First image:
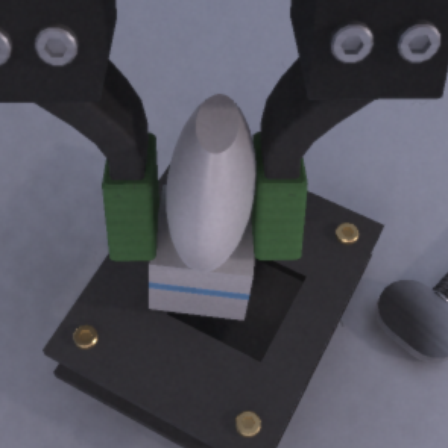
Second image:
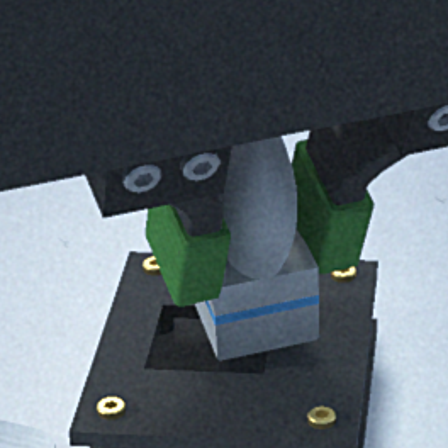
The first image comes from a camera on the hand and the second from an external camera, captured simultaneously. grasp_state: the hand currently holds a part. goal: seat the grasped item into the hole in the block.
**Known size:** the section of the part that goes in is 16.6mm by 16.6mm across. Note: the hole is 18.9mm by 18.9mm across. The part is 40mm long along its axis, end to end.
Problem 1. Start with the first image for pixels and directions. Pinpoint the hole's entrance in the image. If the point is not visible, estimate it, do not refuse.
[237, 295]

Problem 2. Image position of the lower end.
[201, 276]

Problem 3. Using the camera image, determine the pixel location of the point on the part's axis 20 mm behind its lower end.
[208, 209]

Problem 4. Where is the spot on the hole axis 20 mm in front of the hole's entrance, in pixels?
[243, 242]

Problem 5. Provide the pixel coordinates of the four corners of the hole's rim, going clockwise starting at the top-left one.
[216, 233], [306, 276], [260, 362], [166, 313]

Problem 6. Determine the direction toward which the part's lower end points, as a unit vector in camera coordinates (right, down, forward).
[-0.05, 0.59, 0.80]

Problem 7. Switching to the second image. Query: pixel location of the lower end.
[254, 319]

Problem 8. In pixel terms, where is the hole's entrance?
[211, 338]

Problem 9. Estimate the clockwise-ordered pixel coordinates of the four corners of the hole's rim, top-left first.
[162, 304], [276, 308], [263, 374], [143, 369]

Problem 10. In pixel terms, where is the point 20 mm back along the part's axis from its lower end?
[249, 219]

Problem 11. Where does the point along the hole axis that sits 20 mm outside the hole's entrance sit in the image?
[205, 229]

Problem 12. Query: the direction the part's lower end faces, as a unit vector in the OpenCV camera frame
[0.01, 0.74, 0.68]

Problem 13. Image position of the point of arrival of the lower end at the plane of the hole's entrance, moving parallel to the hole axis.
[255, 335]

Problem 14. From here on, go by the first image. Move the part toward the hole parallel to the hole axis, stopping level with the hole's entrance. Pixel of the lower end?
[201, 284]

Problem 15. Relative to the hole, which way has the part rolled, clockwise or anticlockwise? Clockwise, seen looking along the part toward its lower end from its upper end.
anticlockwise

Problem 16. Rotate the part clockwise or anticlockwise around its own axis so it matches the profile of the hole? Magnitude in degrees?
22° clockwise

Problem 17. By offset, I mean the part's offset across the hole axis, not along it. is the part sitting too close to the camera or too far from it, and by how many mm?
too far from the camera, 1.7 mm

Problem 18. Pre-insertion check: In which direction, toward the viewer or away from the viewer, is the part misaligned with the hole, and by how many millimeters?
Away from the viewer, 1.7 mm

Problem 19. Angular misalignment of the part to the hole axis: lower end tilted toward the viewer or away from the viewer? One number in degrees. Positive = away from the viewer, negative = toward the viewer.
-7

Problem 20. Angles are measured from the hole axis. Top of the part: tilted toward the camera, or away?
Away

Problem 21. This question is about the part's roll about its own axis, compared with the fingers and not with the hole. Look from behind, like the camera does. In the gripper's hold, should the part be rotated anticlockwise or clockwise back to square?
It should be rotated anticlockwise by 6 degrees.

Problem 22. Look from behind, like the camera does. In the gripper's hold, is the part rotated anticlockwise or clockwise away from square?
It's rotated clockwise by 6 degrees.

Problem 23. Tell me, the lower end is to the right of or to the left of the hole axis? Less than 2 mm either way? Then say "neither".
left

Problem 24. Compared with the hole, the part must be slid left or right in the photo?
Right
